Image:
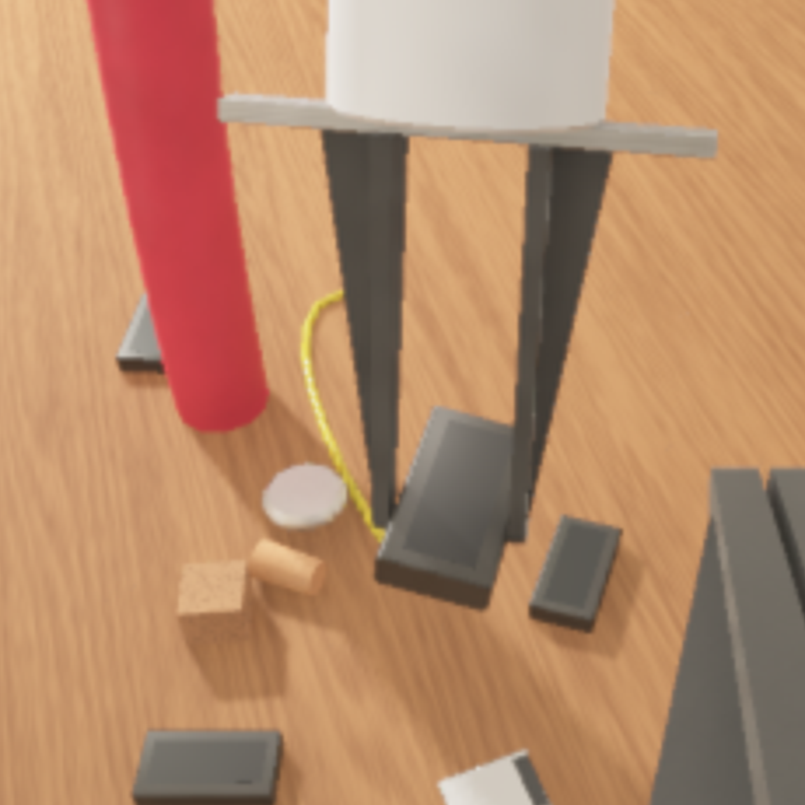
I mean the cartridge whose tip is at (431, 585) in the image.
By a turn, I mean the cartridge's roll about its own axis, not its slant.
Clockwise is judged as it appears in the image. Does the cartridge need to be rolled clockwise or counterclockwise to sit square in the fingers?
Counterclockwise

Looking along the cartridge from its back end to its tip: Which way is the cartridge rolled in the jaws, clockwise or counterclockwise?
Counterclockwise

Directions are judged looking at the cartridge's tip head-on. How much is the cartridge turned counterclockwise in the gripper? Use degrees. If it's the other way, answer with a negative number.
-9
